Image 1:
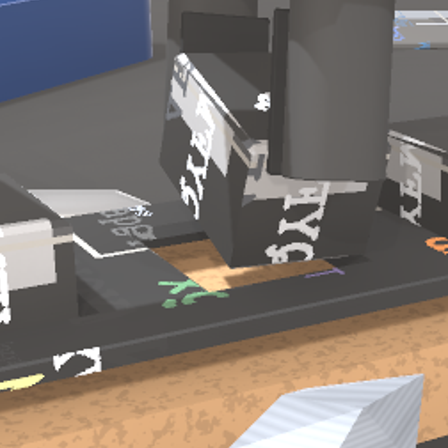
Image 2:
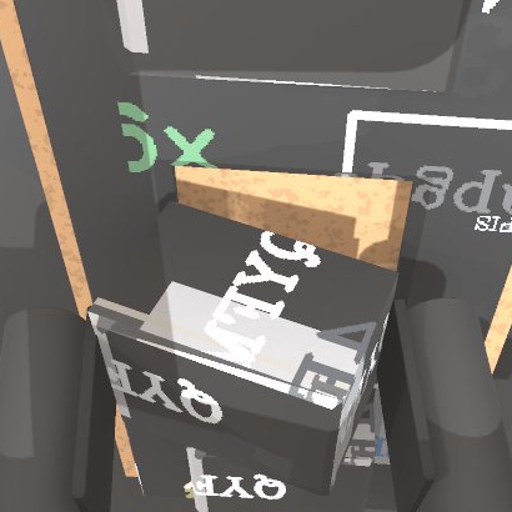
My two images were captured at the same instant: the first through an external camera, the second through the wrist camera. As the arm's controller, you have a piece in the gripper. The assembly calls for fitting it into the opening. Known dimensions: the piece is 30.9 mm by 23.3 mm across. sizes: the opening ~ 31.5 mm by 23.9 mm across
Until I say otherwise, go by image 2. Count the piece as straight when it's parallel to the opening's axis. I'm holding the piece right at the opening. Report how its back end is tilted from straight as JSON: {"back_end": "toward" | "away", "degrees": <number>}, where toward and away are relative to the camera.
{"back_end": "away", "degrees": 5.0}
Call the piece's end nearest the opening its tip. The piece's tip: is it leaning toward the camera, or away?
toward
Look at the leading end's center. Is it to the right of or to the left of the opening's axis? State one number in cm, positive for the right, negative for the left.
-0.05
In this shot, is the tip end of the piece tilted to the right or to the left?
It's tilted to the right.
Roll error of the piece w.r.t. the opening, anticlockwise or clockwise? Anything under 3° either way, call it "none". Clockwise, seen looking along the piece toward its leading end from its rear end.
none
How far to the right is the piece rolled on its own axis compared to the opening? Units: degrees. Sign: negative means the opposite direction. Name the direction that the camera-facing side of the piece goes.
0.8
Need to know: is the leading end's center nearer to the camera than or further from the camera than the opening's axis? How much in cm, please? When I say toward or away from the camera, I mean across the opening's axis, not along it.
Further, 0.25 cm
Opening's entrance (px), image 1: [244, 245]
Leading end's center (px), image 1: [259, 211]
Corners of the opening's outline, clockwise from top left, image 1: [139, 232], [269, 211], [355, 259], [214, 286]
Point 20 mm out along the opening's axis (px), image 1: [240, 126]
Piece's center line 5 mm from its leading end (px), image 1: [264, 186]
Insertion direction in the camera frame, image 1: [-0.02, 0.96, 0.27]
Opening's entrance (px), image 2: [290, 251]
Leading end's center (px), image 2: [282, 291]
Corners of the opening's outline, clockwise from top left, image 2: [169, 173], [415, 189], [391, 316], [185, 303]
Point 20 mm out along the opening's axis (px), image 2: [280, 361]
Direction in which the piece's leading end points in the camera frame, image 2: [0.36, -0.75, 0.55]
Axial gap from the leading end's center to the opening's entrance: 0.55 cm
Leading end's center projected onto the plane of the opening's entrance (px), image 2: [285, 264]
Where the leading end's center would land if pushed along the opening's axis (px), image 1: [260, 244]
